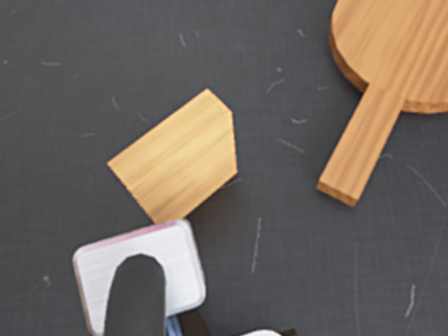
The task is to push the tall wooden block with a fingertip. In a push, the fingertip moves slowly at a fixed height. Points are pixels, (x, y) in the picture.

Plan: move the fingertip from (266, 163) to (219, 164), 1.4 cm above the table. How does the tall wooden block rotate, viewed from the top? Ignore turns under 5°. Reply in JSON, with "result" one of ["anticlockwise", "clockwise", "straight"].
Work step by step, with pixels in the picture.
In the picture, it goes mostly left.
The center of mass is at (183, 168). Projected to the push's height, it's at (189, 184).
The push's line passes above the center of mass.
Pushing left, above the center of mass, turns it counterclockwise.
Answer: {"result": "anticlockwise"}
